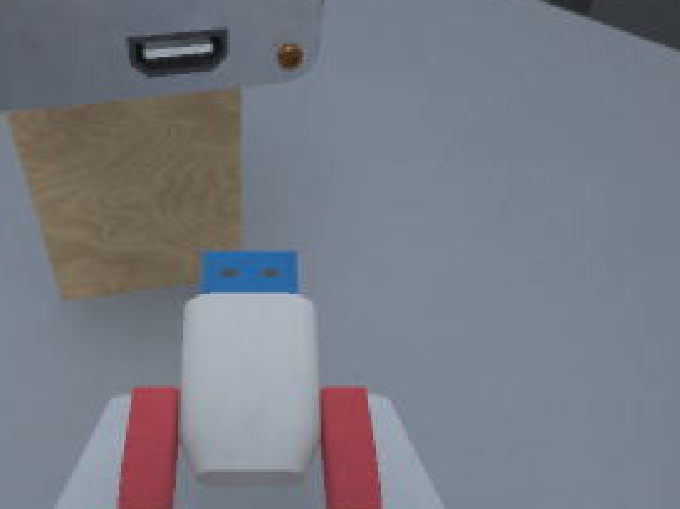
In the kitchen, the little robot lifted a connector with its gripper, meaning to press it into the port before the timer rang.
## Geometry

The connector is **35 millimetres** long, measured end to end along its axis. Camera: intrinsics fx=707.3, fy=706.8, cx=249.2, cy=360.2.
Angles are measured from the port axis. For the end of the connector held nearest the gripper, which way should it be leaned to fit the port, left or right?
right
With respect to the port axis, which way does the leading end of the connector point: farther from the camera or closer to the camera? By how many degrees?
5° closer
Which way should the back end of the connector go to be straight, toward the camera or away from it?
Toward the camera, by 5°.
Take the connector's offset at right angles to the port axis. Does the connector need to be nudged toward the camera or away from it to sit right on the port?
Toward it
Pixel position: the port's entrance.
(179, 53)
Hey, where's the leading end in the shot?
(249, 259)
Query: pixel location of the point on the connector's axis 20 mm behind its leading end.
(249, 373)
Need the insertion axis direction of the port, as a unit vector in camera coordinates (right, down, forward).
[-0.20, -0.78, 0.59]
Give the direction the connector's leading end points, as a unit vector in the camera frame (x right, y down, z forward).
[0.00, -0.87, 0.50]
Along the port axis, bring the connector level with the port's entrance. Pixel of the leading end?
(208, 118)
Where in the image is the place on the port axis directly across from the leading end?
(218, 196)
